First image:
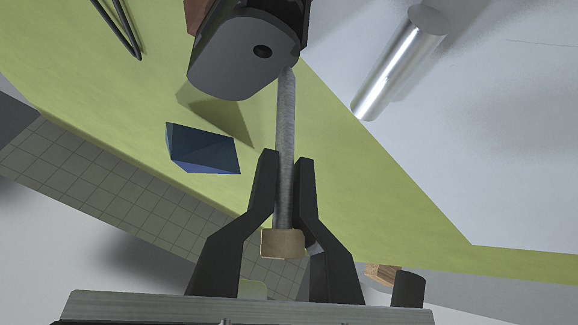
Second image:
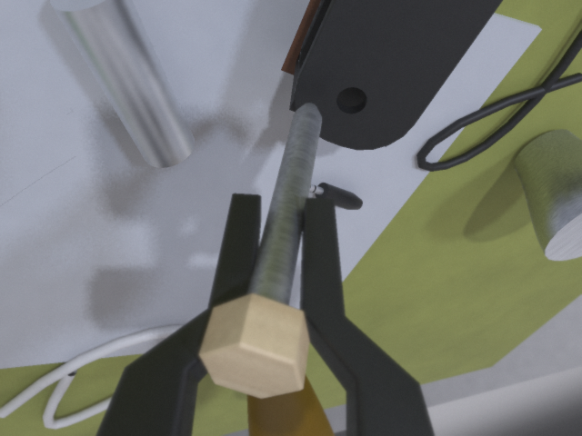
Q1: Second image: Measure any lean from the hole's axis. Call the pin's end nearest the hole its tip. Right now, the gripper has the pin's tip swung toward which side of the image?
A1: Right

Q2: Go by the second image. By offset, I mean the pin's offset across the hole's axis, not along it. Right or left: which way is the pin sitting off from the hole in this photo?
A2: left
